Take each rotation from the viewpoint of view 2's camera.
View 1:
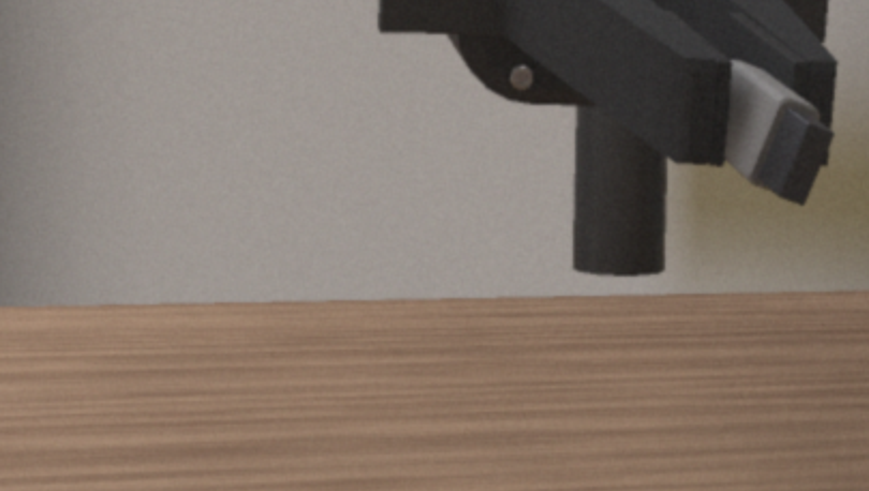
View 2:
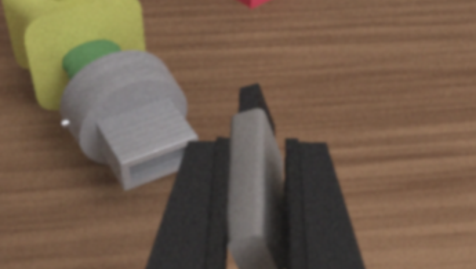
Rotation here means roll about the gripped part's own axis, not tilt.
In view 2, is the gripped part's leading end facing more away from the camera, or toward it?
Away
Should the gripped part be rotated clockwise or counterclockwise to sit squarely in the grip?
Clockwise
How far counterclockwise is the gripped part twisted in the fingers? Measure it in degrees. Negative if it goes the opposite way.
19
